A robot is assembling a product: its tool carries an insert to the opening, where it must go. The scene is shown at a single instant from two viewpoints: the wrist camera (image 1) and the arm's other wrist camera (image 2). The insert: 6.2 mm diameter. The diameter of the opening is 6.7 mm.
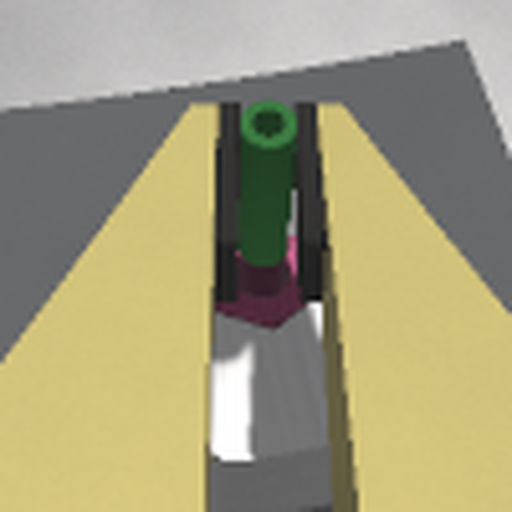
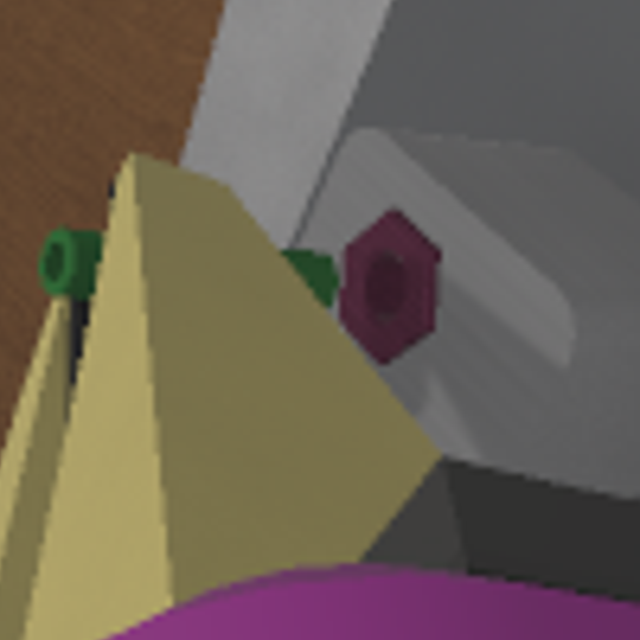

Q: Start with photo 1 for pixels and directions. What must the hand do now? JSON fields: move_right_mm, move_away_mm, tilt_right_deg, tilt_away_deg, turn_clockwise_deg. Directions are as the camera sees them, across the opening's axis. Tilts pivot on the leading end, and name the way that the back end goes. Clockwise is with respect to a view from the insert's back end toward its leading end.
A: {"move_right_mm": 0.0, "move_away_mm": 0.0, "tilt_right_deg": 0, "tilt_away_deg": 0, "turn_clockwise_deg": 0}
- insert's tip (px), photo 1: (263, 245)
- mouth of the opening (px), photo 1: (262, 272)
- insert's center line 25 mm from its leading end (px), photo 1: (268, 139)
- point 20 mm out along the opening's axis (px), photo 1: (265, 197)
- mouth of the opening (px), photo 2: (381, 286)
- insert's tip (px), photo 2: (318, 283)
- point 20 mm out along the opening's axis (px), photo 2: (210, 276)
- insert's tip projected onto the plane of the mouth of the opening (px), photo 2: (381, 286)
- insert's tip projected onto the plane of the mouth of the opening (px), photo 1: (262, 272)

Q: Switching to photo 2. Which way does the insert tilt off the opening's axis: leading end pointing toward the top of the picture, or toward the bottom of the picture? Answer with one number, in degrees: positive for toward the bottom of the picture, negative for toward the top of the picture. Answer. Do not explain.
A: 0.0
